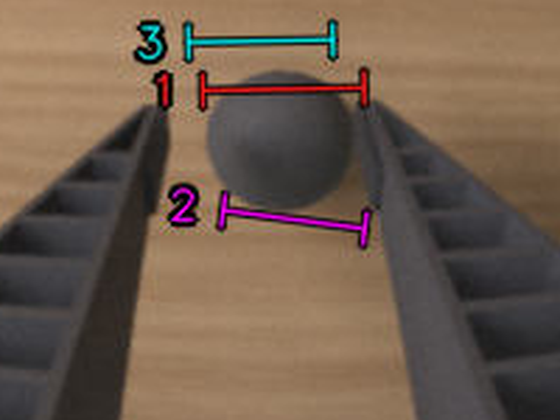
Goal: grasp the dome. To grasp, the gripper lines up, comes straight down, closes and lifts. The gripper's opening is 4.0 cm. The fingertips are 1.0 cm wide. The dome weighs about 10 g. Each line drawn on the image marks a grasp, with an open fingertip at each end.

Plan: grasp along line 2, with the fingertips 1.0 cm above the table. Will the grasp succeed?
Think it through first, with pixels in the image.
Open fingertips: (223, 210) and (364, 228)
Way in: clear.
The fingers overlap it by 0.4 cm from their tips.
They only catch its edge, so the first finger pushes it aside.
Answer: No.
